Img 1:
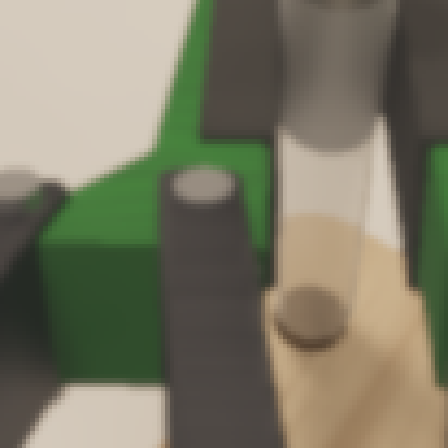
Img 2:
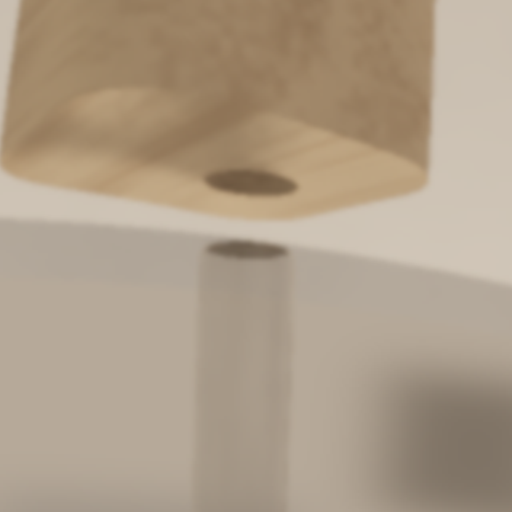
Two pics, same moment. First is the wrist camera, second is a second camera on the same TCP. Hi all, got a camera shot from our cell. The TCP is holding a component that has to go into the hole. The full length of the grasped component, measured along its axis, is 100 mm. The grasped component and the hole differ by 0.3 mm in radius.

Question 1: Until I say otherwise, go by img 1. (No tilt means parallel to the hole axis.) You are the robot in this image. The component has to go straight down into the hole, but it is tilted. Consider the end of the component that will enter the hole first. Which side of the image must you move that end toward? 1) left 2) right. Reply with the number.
1
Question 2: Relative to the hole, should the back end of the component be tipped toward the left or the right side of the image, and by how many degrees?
Toward the right side, 2 degrees
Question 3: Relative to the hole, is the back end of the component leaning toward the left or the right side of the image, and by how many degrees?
Toward the left side, 2 degrees
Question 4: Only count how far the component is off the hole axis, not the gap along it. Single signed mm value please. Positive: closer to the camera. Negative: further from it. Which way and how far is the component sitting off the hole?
3.2
